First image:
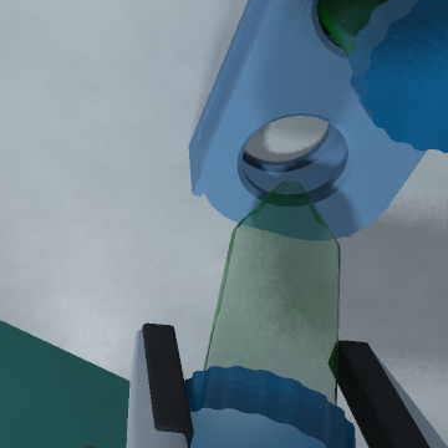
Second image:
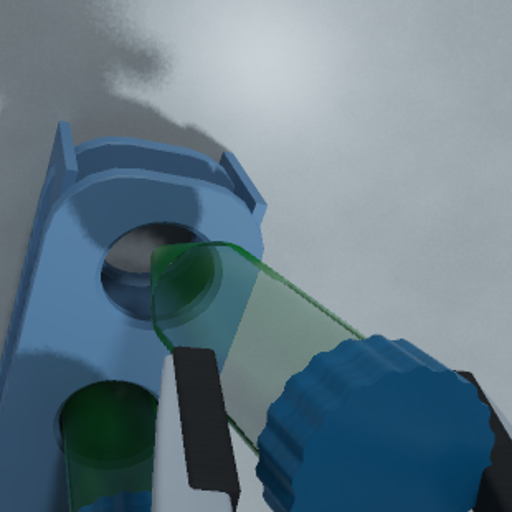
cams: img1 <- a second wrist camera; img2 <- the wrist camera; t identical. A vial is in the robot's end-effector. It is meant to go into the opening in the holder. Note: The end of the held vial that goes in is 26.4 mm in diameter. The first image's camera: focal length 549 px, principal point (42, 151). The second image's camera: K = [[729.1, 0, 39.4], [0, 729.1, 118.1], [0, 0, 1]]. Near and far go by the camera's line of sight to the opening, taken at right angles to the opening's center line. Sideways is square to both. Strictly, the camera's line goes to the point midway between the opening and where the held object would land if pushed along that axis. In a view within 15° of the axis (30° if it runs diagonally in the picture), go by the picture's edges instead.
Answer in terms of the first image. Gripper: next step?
Tilt the vial's back end 16 degrees right and 3 degrees toward the camera, pivoting on its tip. Move the vial 3.4 mm right and 6.5 mm toward the camera. Then push it straight in.
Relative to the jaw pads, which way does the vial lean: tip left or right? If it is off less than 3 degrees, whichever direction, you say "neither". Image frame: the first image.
Right
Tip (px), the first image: (290, 188)
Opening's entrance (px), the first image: (295, 162)
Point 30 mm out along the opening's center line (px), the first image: (319, 227)
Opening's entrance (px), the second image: (159, 277)
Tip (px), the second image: (162, 257)
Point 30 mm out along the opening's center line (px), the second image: (185, 360)
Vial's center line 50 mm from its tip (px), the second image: (279, 366)
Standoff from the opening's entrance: 2.4 mm
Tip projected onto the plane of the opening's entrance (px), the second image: (161, 252)
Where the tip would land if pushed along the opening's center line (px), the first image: (289, 183)
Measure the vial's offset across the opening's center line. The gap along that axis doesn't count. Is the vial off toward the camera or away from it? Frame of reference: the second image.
toward
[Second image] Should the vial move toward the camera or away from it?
away
